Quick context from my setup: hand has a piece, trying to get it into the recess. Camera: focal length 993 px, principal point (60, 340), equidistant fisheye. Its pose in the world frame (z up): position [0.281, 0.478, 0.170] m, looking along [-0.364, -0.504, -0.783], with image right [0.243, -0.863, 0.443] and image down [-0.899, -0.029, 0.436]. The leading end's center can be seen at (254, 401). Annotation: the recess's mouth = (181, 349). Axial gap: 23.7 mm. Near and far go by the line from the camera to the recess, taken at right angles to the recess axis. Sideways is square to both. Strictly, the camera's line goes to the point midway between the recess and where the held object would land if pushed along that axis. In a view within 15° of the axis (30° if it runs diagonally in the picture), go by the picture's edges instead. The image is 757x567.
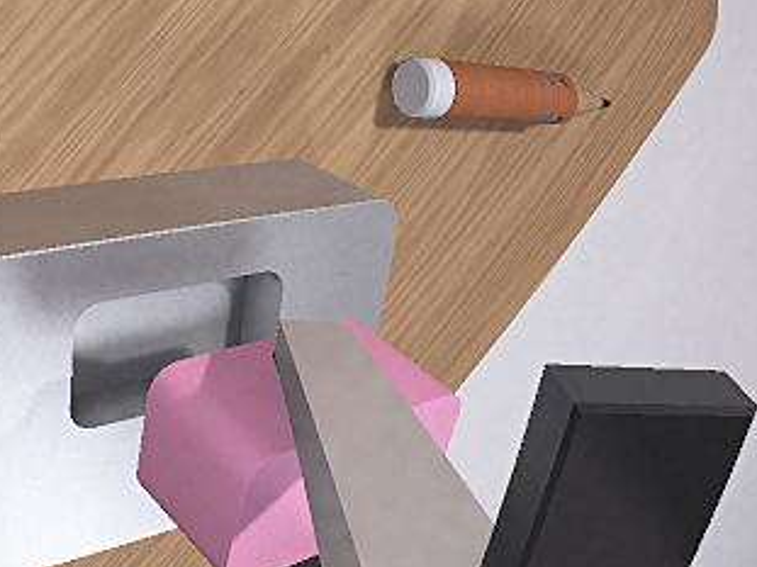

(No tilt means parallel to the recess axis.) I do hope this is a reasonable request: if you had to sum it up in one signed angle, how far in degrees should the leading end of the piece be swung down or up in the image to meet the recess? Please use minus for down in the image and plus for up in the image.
-2°
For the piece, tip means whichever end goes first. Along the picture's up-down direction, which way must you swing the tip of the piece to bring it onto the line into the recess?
Downward
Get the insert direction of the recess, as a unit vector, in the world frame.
[0.00, 0.00, -1.00]
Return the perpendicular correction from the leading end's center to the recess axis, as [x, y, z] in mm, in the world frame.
[-1.2, 0.2, 0.0]
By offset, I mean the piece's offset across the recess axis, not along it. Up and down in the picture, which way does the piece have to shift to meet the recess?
Down
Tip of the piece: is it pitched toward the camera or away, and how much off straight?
Toward, 4°
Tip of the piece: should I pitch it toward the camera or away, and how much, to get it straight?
Away, 4°
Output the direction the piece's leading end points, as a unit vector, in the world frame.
[0.06, 0.05, -1.00]
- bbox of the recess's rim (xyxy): [68, 267, 286, 434]
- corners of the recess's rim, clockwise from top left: (74, 307), (286, 267), (269, 383), (68, 434)
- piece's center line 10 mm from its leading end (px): (288, 432)
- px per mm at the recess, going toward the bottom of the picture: 5.1
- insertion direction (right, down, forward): [-0.44, -0.44, 0.78]
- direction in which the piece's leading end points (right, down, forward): [-0.47, -0.49, 0.74]
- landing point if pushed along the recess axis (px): (183, 343)
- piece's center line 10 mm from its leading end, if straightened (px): (287, 429)
